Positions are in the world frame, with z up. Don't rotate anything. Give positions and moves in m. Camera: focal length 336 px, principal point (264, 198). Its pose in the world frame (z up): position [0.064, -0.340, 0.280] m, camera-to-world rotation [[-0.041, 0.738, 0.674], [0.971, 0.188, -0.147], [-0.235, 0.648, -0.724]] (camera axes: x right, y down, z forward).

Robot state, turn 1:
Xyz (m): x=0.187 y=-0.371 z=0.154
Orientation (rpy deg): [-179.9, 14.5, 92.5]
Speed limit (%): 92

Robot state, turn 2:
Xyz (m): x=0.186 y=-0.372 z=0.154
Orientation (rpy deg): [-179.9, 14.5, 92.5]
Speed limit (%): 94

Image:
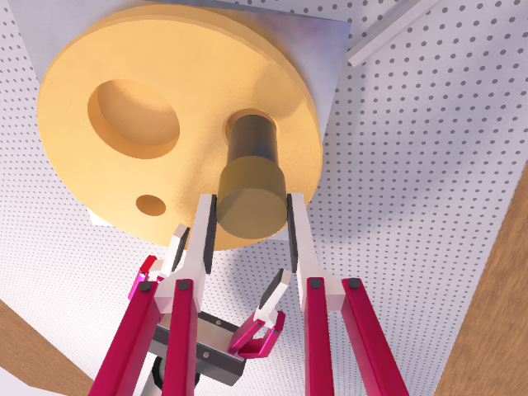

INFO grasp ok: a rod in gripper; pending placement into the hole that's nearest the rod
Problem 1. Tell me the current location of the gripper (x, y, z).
x=0.186 y=-0.372 z=0.154
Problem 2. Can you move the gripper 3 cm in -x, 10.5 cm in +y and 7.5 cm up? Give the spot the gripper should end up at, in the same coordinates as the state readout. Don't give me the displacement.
x=0.156 y=-0.267 z=0.229
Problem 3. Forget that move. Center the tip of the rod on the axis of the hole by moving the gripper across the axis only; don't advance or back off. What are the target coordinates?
x=0.192 y=-0.374 z=0.154
